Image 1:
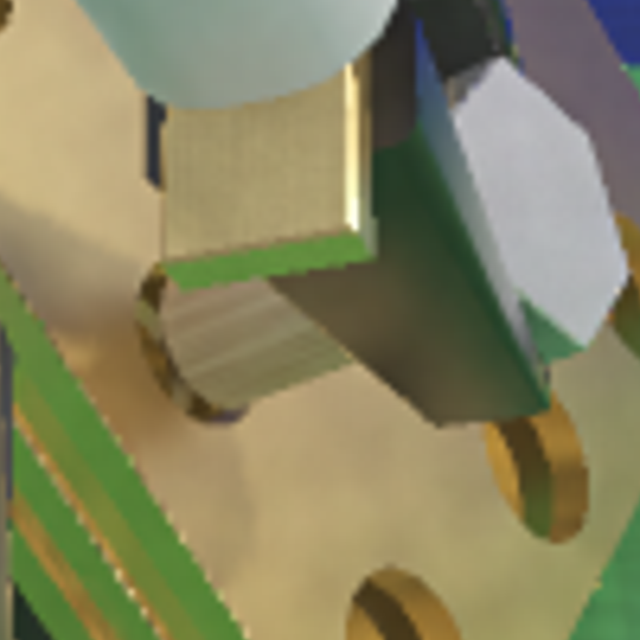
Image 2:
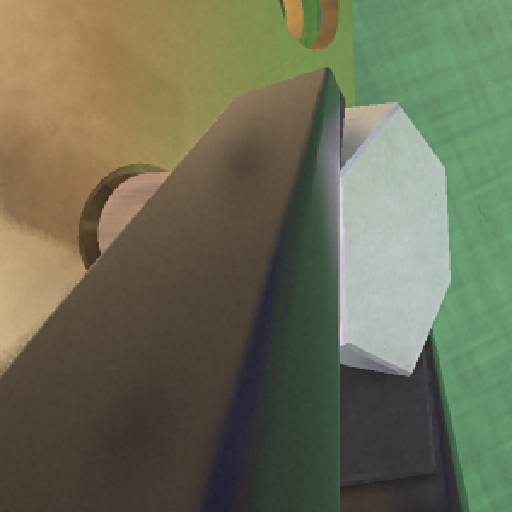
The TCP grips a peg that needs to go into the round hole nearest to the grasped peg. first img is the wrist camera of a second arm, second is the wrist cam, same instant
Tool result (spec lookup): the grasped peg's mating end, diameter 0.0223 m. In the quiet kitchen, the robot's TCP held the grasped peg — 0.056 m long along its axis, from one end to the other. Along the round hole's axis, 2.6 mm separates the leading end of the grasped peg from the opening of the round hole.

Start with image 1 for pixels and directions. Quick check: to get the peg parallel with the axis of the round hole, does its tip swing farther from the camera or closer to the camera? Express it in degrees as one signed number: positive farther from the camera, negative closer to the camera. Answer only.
1.0
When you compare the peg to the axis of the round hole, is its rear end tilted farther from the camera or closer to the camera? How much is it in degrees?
1.0 degrees farther
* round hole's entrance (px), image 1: (199, 340)
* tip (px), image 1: (213, 335)
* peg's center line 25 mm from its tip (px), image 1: (349, 279)
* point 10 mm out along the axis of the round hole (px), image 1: (250, 319)
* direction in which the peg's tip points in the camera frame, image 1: [-0.68, 0.29, 0.67]
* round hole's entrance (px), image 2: (140, 228)
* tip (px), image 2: (149, 229)
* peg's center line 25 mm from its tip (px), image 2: (244, 232)
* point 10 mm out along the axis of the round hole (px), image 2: (174, 231)
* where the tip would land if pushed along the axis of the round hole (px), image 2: (141, 228)
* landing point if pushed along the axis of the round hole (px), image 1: (200, 340)
